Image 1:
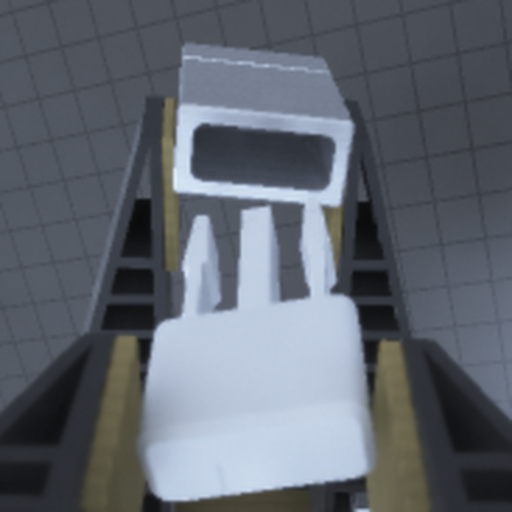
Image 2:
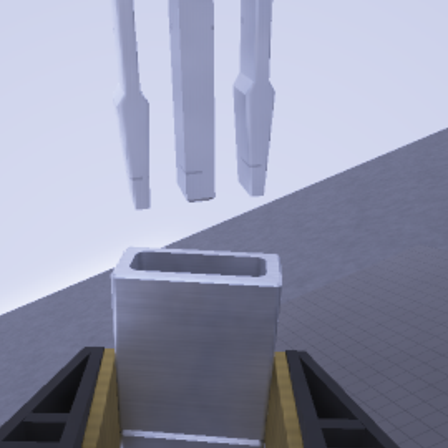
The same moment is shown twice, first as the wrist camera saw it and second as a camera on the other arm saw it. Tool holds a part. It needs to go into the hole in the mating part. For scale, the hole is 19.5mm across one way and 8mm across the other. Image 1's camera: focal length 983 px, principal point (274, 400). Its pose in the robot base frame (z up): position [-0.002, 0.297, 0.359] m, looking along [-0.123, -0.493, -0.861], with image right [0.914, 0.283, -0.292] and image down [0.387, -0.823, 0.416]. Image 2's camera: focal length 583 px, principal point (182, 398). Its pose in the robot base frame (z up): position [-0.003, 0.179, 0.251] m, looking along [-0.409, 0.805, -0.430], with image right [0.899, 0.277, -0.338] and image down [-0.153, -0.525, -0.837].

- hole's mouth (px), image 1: (262, 158)
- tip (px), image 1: (260, 228)
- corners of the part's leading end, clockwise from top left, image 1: (194, 216), (318, 196), (325, 240), (205, 259)
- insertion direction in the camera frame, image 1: [-0.06, -0.53, 0.85]
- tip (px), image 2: (195, 193)
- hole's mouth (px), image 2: (198, 263)
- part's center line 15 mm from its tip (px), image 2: (191, 57)
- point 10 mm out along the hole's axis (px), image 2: (201, 192)
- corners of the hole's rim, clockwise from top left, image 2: (137, 250), (266, 257), (266, 277), (127, 269)
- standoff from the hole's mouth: 0.0112 m
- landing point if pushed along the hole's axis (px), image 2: (193, 278)
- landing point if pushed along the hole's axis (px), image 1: (256, 197)

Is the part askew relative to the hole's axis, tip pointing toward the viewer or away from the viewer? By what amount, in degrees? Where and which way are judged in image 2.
away, 6 deg

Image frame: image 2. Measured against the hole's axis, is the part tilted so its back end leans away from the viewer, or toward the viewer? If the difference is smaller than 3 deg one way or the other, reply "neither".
toward

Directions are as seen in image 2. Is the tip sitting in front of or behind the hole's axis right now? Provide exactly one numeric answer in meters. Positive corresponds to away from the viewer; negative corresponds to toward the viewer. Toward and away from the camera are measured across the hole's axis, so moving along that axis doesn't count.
-0.0056

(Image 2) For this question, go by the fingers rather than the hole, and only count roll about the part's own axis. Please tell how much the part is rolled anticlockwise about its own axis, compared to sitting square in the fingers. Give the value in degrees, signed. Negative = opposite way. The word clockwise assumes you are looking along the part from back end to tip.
11

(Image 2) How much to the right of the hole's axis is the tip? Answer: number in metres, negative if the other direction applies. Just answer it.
-0.0007

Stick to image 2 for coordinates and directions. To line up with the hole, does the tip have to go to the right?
yes

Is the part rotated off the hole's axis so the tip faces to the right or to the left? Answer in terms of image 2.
right

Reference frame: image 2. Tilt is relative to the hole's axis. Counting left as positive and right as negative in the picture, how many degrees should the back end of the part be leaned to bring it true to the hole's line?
-3°

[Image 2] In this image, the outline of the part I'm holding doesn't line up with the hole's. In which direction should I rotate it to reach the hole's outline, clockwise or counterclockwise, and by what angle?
Clockwise, 17°.

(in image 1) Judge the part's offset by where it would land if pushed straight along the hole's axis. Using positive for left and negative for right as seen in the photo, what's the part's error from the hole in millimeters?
+1.6 mm

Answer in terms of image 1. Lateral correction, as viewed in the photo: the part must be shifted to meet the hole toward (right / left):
Right
